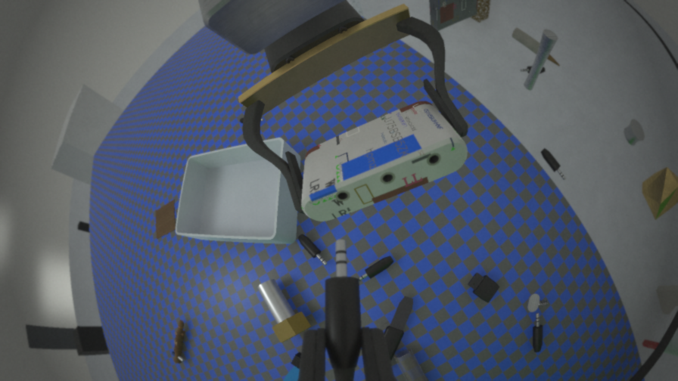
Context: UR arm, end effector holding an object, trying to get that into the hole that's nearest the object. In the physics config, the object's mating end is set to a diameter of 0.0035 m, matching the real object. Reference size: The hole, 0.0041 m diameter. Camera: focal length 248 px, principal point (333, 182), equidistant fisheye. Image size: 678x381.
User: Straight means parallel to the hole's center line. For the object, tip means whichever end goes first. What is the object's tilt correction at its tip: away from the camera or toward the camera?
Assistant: The tip needs 11° away from the camera.

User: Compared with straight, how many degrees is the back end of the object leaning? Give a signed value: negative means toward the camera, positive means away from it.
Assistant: +11°

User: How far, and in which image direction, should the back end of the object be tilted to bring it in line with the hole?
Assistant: 2° to the right

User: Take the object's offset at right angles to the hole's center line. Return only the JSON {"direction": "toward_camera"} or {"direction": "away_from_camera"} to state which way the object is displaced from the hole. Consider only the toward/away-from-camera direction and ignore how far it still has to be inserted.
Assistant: {"direction": "toward_camera"}

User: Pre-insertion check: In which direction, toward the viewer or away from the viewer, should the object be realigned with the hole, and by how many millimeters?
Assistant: Away from the viewer, 2.5 mm

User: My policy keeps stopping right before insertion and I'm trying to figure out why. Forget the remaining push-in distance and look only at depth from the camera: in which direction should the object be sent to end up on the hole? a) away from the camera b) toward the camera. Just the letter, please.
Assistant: a

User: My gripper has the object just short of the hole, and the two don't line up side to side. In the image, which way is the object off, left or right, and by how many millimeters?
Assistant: Left, 2.1 mm
